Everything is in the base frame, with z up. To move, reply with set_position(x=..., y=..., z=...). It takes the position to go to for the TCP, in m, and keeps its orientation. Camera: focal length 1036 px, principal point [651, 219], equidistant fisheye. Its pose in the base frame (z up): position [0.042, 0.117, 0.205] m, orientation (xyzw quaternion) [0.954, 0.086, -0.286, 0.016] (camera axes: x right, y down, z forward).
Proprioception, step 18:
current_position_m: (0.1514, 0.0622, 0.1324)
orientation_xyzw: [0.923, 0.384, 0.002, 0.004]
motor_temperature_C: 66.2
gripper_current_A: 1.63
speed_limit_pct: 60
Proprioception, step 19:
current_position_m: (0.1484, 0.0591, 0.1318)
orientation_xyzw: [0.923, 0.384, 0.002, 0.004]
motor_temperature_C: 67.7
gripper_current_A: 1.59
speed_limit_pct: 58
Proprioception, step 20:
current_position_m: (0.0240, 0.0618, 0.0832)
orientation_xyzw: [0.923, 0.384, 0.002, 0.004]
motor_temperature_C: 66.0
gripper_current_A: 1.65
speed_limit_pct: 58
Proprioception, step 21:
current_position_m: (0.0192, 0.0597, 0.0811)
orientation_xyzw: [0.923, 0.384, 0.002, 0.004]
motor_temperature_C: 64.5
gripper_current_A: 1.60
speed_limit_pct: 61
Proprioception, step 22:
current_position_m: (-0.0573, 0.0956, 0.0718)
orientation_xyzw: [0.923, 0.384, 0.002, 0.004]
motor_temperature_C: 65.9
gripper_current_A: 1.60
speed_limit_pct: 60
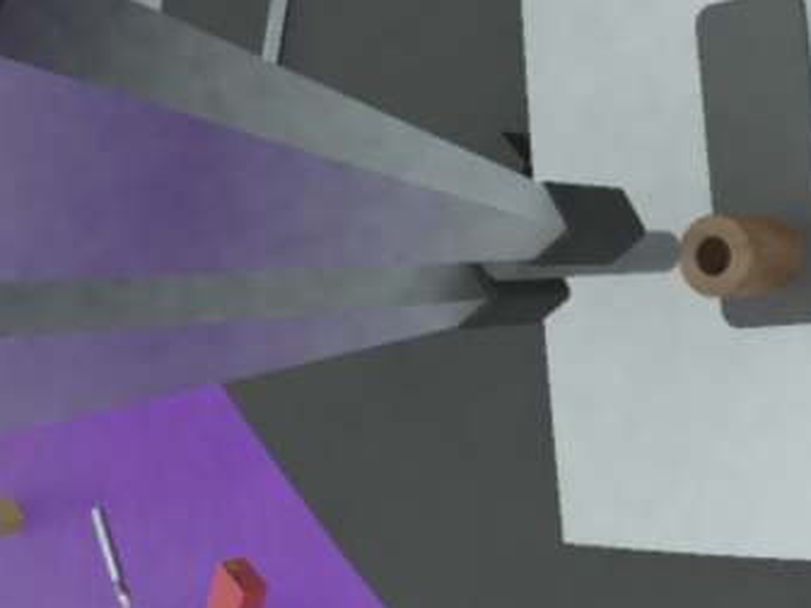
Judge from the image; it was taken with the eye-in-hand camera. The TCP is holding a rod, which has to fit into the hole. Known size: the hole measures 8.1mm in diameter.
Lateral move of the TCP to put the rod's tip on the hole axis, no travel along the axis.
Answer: set_position(x=-0.0568, y=0.0946, z=0.0718)

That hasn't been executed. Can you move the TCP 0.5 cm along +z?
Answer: set_position(x=-0.0573, y=0.0956, z=0.0768)

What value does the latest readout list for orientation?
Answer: [0.923, 0.384, 0.002, 0.004]

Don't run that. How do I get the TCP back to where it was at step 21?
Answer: set_position(x=0.0192, y=0.0597, z=0.0811)
